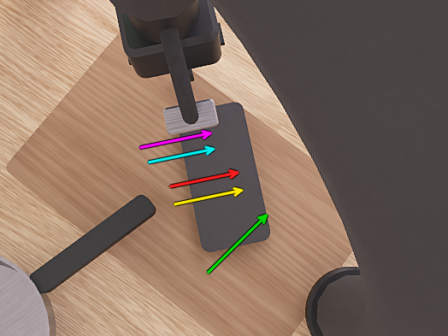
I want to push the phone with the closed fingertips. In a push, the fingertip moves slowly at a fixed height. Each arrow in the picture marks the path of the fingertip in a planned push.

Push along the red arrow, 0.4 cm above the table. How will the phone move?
It slides along with almost no turn.
